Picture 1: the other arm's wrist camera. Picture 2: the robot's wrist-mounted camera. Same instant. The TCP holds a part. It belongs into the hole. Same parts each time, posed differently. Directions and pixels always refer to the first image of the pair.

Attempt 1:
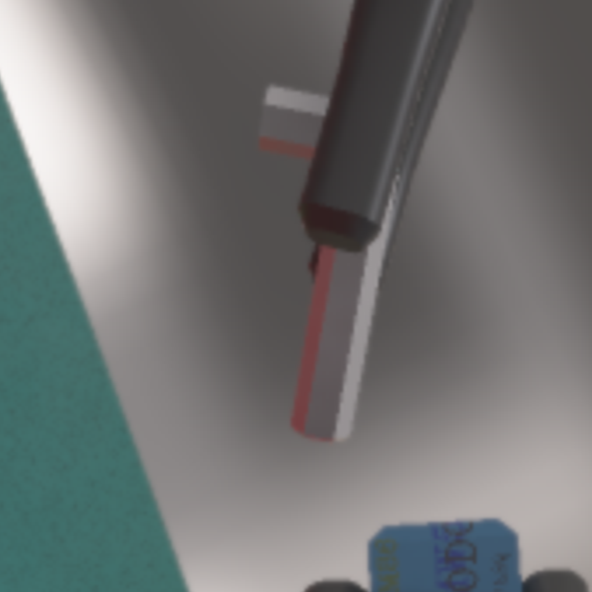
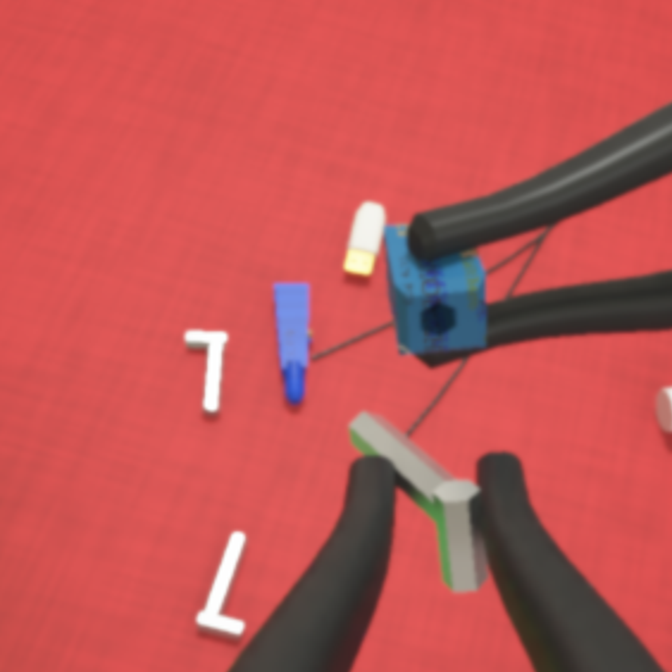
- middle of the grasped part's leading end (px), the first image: [319, 434]

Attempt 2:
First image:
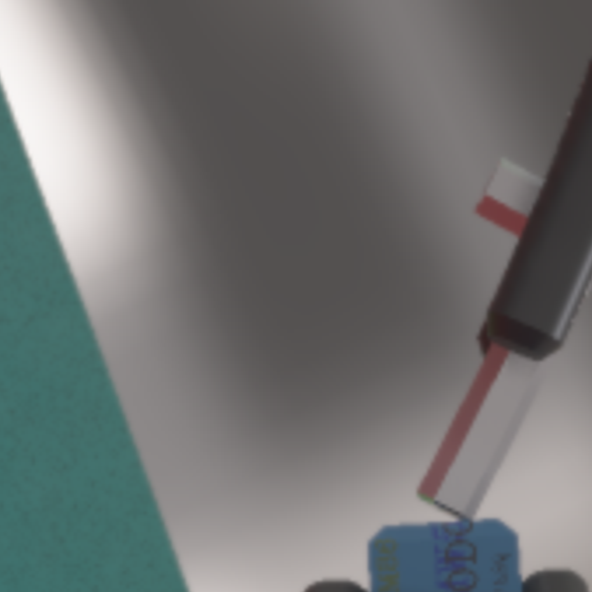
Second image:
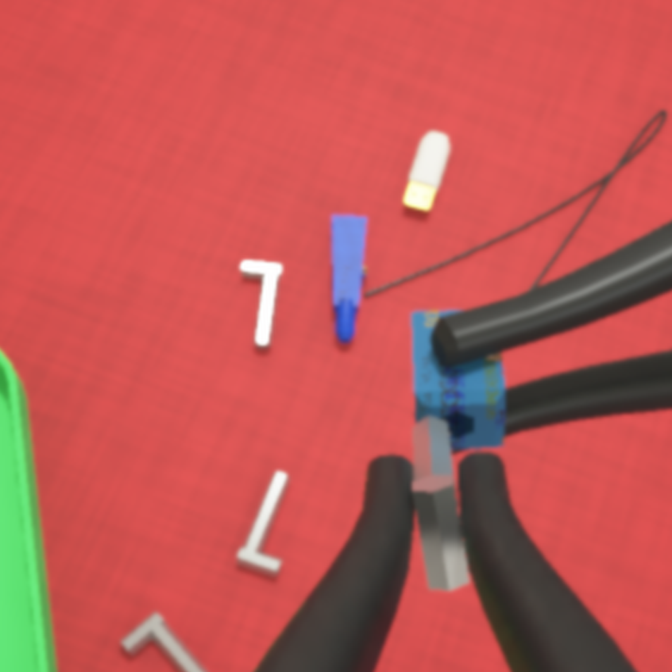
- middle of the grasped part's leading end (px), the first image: [442, 510]

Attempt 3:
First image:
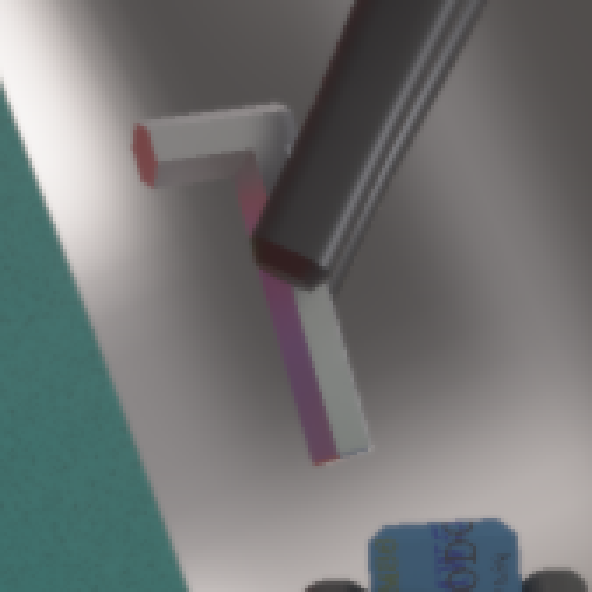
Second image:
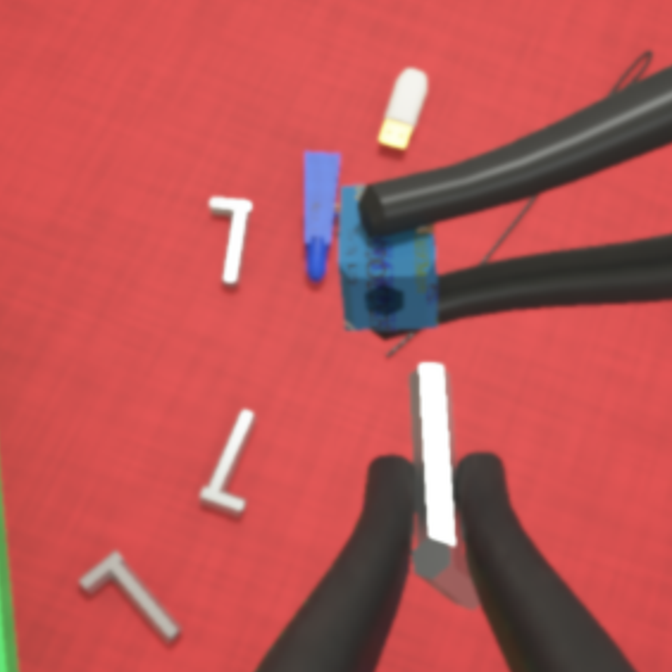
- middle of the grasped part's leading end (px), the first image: [343, 459]
